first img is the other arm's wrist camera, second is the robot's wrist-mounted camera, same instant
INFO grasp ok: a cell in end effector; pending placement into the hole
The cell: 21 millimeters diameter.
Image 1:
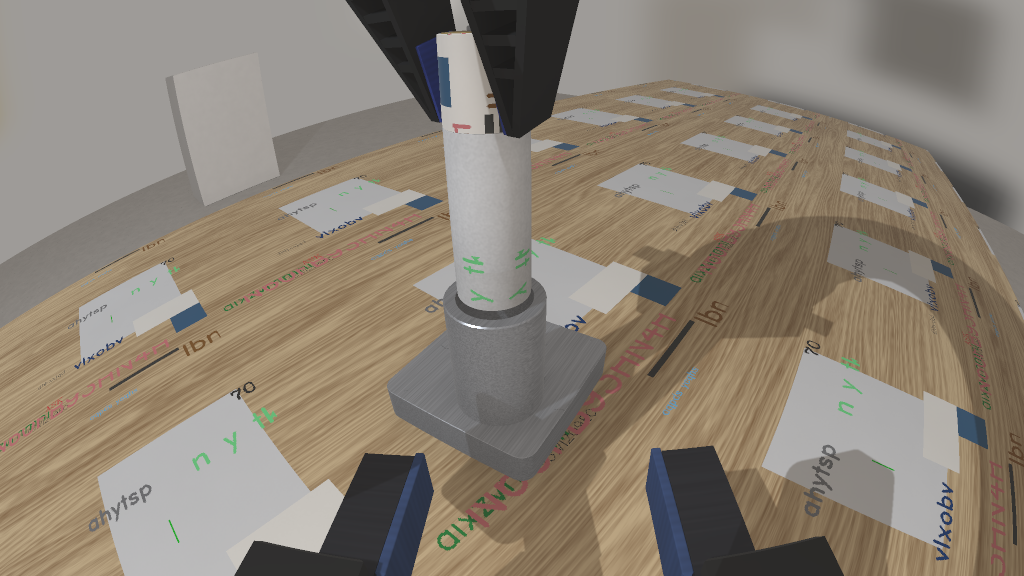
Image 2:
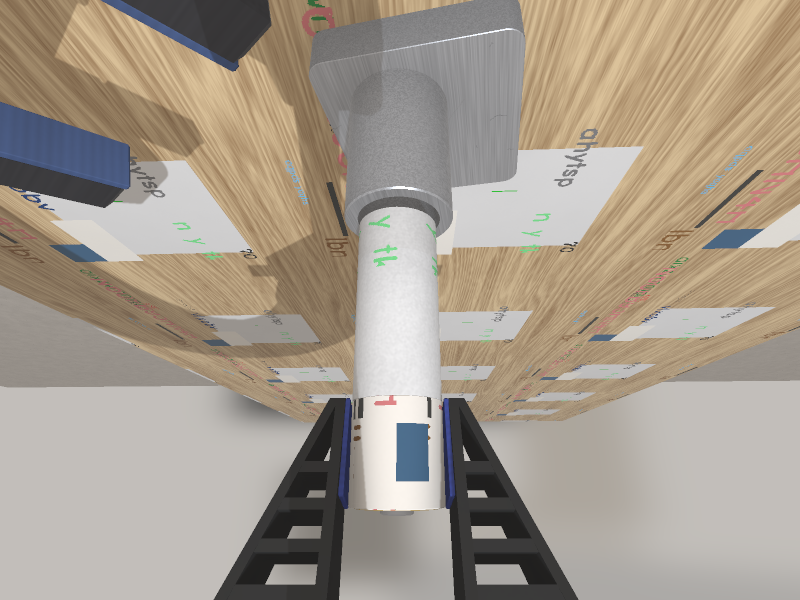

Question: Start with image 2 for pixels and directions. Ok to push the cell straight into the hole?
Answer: Yes. It's lined up and straight, so push it straight in.
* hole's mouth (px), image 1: [494, 295]
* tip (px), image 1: [494, 290]
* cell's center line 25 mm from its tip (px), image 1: [490, 209]
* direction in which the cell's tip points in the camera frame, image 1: [0.02, 0.83, 0.56]
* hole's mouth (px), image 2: [398, 220]
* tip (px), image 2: [397, 227]
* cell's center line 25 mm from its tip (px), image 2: [397, 312]
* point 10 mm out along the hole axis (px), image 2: [398, 252]
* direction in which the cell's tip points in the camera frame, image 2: [0.00, -0.93, 0.37]
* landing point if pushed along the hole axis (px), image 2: [397, 220]
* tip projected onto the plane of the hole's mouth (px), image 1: [494, 296]
